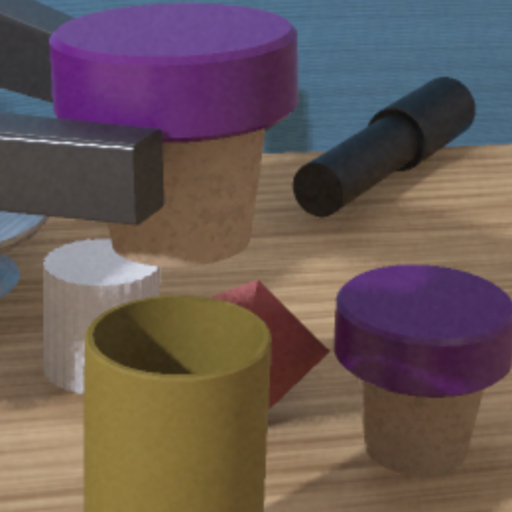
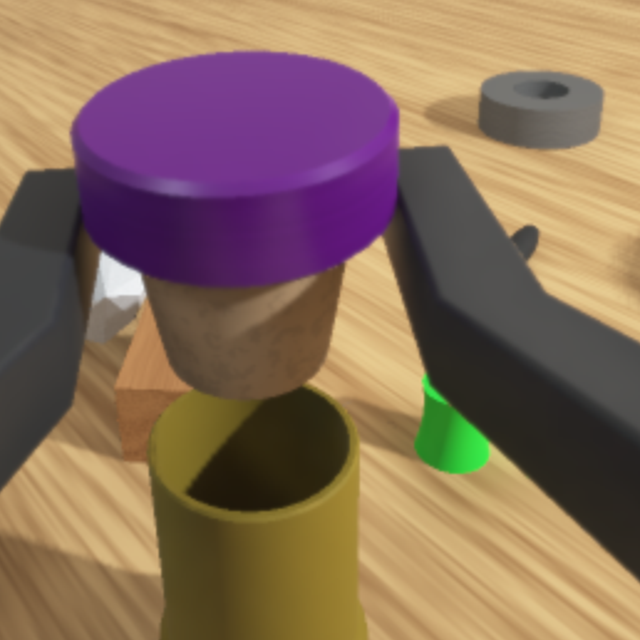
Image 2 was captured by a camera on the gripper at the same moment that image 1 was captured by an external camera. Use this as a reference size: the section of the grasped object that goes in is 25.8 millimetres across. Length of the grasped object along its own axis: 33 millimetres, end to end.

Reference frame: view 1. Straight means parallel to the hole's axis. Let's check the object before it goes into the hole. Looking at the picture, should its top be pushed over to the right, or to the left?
Right
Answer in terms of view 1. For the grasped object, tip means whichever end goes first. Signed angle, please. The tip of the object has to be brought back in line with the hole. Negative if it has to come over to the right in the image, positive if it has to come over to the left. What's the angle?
3°
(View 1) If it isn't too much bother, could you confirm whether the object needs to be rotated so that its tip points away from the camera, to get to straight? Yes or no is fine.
Yes
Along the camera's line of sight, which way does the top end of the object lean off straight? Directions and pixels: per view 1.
Away from the camera
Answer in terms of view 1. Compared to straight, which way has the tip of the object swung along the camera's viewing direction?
Toward the camera
